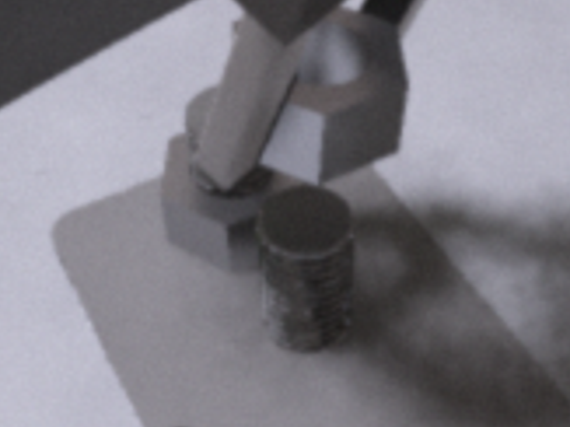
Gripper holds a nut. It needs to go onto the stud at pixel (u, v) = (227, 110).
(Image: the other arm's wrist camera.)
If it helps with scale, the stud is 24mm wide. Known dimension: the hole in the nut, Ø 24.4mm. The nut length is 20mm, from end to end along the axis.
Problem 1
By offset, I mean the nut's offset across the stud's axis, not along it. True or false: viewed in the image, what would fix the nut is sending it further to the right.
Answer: False
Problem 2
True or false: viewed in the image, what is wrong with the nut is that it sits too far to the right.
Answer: True
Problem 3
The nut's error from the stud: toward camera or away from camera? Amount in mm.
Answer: Toward camera, 23 mm.
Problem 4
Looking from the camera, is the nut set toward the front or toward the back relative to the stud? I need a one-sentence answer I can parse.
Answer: It is set toward the front.
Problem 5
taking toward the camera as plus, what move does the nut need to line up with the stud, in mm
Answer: -23 mm
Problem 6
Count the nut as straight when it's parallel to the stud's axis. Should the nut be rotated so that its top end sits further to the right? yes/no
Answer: no
